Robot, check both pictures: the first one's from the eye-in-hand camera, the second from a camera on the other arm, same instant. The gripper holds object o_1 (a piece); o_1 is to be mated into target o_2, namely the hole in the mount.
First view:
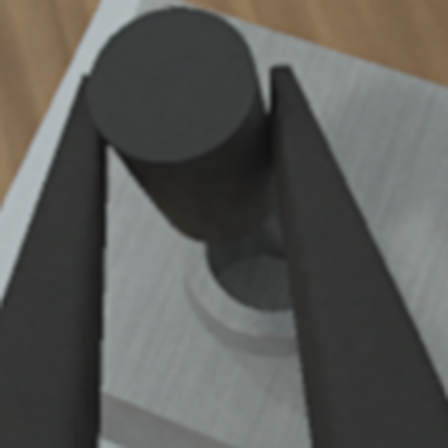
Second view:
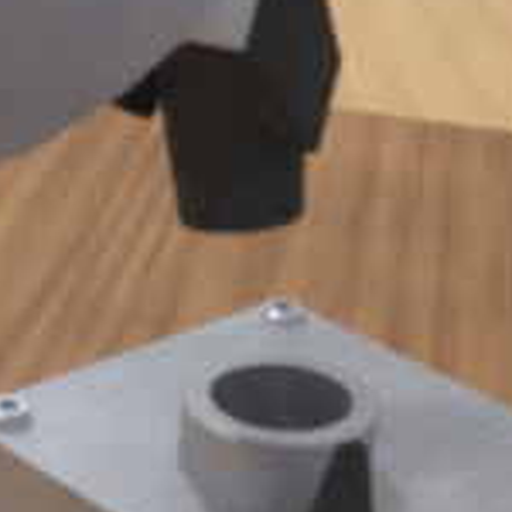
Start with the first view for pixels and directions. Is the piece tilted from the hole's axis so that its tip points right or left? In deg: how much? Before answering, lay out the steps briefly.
Tip at (217, 185)
30 mm back along its center line: (172, 87)
If it were straight, that would be at (216, 85)
The difference has a component of 43.4 px left
At about 8.58 px/mm, that's 43.4 / 8.58 = 5.1 mm
Its rear end leans asin(5.1 / 30) = 10° that way, so its tip points right
Final answer: 10° right

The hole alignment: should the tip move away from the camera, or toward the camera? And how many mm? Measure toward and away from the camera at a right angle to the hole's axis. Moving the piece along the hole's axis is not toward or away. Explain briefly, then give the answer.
The first view: tip at (217, 185), hole at (270, 247)
The second view: tip at (241, 213), hole at (281, 396)
Let g be the gap along the axis, d the offset away from the first view's camera, and s the offset to the right in the first view
s ≈ -7.9 mm
In the first view it looks 7.5 mm out along the axis: 0.34 g + 0.94 d + 0.05 s = 7.5
In the second view it looks 23.5 mm out along the axis: 0.89 g + 0.42 d - 0.18 s = 23.5
Solving: g = 25.1 mm, d = -0.7 mm
Final answer: 0.7 mm away
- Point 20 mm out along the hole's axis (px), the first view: (275, 197)
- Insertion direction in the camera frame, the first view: [0.10, 0.52, 0.85]
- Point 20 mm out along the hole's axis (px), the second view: (295, 262)
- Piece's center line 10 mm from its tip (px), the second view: (236, 141)
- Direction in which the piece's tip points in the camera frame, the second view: [0.05, 0.93, 0.36]
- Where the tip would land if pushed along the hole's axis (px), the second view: (226, 383)
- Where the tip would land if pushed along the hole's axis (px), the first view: (217, 249)

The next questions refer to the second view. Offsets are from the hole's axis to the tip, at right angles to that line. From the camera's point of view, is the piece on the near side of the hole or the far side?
The far side.

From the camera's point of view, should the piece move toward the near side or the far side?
Toward the near side.
